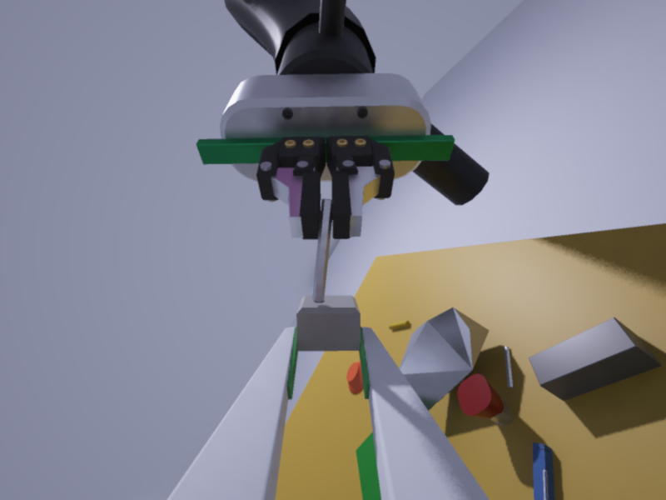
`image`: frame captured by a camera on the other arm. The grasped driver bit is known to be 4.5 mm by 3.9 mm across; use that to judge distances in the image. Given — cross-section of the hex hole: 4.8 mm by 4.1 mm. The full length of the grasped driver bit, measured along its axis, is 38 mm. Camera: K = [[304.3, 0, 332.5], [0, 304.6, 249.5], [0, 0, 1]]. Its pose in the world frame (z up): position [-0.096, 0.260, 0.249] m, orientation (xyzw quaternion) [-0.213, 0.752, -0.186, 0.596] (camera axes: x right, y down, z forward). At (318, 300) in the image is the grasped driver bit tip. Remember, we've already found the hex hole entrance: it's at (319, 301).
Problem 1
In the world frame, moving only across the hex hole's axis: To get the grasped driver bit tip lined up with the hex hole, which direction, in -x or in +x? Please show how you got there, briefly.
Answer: Move right ≈ 0.5 mm, along [-0.15, -0.54, -0.83]
Move away from the camera ≈ 4.8 mm, along [0.99, -0.08, -0.13]
x: 0.5 × -0.15 + 4.8 × 0.99 = 4.7 mm
Answer: +x
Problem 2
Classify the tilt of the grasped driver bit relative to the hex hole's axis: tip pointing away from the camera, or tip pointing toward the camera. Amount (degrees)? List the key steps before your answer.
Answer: If it were straight, the grasped driver bit would be seen about 75° from end-on
It's seen about 72° from end-on
Its rear end leans 75 - 72 = 3° toward the camera, so its tip points away from the camera
Answer: 3° away
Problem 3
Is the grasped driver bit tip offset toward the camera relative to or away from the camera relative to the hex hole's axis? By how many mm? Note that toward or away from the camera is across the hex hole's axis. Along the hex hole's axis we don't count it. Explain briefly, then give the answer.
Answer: Tip at (318, 300), hex hole at (319, 301)
Gap along the axis ≈ 1.6 mm
Pushed straight in, it lands at (318, 304)
Its miss has a component of 3.4 px toward the camera
Scale that way ≈ 0.7 px/mm
Offset = 3.4 / 0.7 = 4.9 mm
Answer: 4.9 mm toward
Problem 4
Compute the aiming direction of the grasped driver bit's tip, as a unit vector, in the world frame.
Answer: [0.07, 0.88, -0.47]
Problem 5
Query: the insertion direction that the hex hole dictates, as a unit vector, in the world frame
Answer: [0.00, 0.84, -0.55]
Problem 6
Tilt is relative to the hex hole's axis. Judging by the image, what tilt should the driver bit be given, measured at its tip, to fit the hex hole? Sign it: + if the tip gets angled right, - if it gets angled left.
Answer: 6°
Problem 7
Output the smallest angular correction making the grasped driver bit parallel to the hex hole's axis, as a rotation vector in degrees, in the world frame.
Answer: [-5, 2, 3]
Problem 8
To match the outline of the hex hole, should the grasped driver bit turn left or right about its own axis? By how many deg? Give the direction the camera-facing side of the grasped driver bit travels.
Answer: Unclear from this view: somewhere between 20° left and 20° right. I'd look again from closer, or from another side.
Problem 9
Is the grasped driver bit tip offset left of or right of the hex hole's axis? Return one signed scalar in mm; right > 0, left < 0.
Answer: -0.5
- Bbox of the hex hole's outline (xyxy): [313, 300, 325, 302]
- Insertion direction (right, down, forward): [0.00, 0.99, 0.10]
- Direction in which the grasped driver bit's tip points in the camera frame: [-0.10, 0.98, 0.15]
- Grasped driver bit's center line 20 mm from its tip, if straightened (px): (317, 248)
